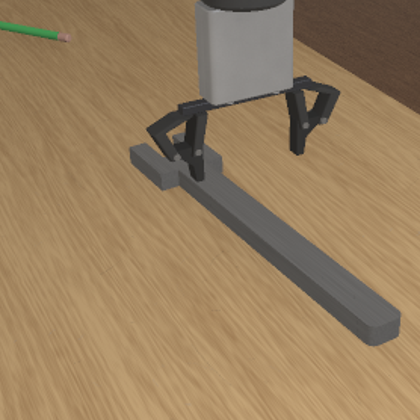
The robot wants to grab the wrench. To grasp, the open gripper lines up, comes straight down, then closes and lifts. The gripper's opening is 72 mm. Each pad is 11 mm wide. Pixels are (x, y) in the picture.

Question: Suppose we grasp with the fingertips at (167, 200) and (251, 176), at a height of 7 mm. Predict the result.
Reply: It swings in the fingers, since they grip too far from its center of mass.
